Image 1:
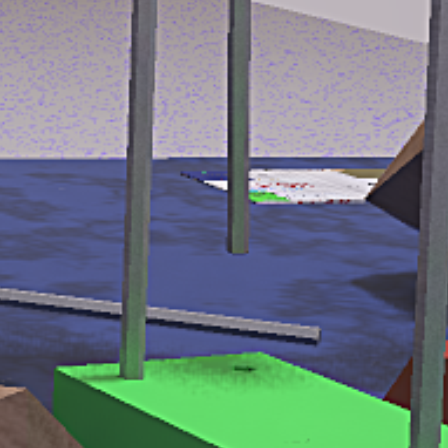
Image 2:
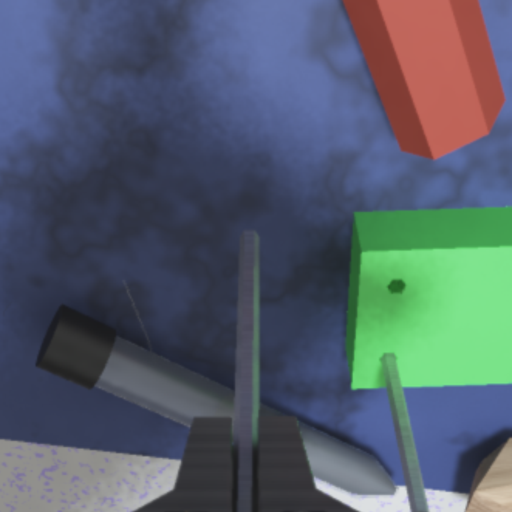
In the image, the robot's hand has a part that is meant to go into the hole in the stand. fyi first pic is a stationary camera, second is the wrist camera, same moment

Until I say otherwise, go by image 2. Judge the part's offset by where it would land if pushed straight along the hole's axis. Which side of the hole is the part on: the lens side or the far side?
the lens side
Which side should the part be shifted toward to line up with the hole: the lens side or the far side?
the far side
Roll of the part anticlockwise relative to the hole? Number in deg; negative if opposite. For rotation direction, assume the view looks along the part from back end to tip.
-2
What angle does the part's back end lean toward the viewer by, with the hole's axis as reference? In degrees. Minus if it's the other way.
-1
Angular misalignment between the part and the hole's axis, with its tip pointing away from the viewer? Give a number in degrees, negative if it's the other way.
-1
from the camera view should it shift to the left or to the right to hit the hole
to the right
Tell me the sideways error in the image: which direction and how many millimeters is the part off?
Left, 29.9 mm
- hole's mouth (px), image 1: (242, 368)
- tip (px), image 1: (237, 252)
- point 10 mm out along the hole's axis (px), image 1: (244, 309)
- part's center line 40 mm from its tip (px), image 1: (239, 36)
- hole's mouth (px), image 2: (396, 287)
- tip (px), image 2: (249, 236)
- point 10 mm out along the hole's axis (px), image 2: (402, 312)
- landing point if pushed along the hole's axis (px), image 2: (248, 207)
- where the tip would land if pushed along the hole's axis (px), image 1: (235, 316)
